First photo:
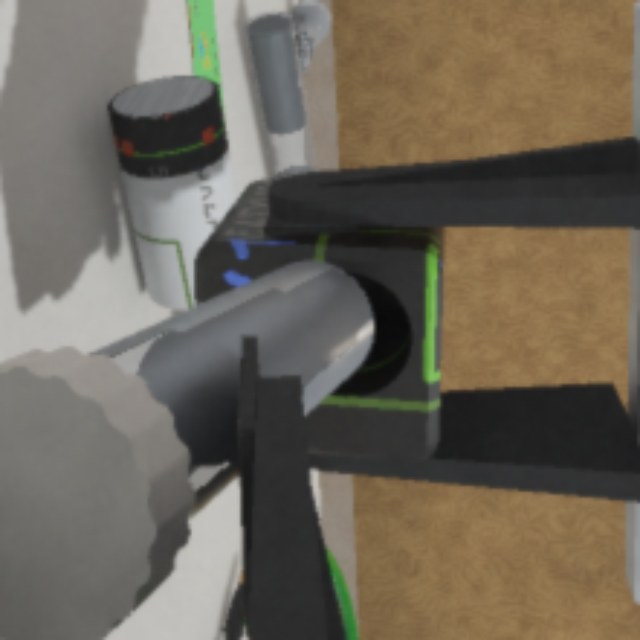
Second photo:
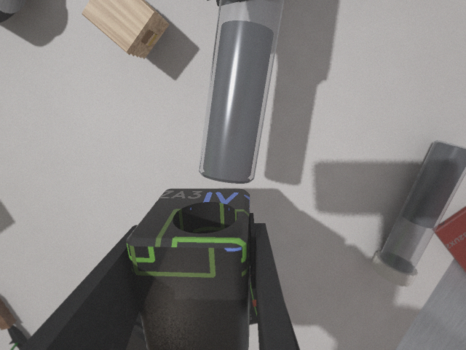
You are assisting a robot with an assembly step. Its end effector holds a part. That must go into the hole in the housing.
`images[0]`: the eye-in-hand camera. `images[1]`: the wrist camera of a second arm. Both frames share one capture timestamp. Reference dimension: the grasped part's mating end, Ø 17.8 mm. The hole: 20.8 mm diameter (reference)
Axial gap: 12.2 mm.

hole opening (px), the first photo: (345, 335)
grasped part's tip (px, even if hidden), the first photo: (314, 321)
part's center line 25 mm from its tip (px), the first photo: (256, 359)
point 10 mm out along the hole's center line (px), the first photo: (338, 361)
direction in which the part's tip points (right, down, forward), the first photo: [0.35, -0.06, 0.93]
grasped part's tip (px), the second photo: (226, 177)
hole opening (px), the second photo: (205, 215)
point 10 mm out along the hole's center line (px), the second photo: (203, 187)
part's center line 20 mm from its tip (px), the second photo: (235, 112)
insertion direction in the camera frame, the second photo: [0.03, 0.94, 0.34]
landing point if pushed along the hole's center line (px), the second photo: (227, 211)
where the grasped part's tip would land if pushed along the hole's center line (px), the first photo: (324, 293)
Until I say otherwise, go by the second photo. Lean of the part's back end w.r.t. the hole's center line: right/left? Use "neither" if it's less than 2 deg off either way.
right
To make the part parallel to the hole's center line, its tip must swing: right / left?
right
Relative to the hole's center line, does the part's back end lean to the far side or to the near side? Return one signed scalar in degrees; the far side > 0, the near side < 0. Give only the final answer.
8
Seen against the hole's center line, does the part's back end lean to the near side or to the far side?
far side
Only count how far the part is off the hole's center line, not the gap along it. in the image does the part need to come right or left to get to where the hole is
left
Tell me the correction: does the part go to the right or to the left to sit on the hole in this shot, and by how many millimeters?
To the left, 7 millimeters
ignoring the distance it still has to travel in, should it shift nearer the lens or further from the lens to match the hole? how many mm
nearer the lens, 2 mm
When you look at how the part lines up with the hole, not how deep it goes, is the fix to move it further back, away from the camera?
No
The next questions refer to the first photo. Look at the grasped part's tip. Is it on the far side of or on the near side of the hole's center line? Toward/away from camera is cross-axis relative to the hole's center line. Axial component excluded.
near side
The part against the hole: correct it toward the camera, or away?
away
